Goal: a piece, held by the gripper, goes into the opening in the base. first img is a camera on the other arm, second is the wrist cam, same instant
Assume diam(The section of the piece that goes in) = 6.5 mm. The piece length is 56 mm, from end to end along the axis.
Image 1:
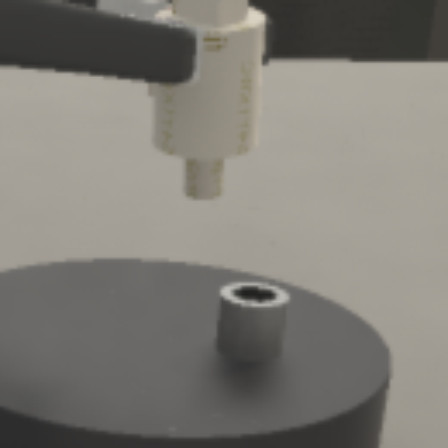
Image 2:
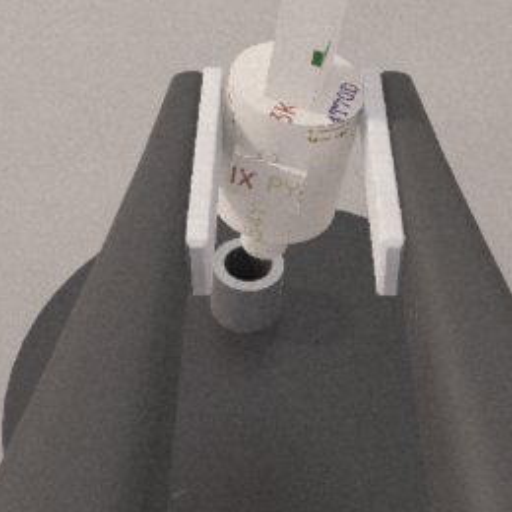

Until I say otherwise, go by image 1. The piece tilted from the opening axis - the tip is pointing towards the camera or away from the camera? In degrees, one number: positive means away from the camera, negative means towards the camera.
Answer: 4.8

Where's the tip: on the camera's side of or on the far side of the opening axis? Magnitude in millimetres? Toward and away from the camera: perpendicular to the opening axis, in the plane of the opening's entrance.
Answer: Far side, 3.3 mm

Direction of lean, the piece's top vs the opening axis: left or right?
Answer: Left
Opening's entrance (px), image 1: (254, 294)
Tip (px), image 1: (203, 193)
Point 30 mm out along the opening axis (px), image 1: (275, 114)
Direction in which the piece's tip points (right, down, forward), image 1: [0.03, 0.84, 0.55]
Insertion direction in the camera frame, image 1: [-0.03, 0.88, 0.48]
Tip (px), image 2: (263, 242)
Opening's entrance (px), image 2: (248, 263)
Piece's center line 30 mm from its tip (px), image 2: (300, 71)
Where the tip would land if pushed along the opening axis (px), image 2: (258, 316)
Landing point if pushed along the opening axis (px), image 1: (194, 282)

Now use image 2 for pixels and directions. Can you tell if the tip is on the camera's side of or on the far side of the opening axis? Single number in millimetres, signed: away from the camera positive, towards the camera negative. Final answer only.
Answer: -10.5

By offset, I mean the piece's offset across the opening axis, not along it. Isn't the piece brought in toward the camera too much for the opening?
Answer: Yes
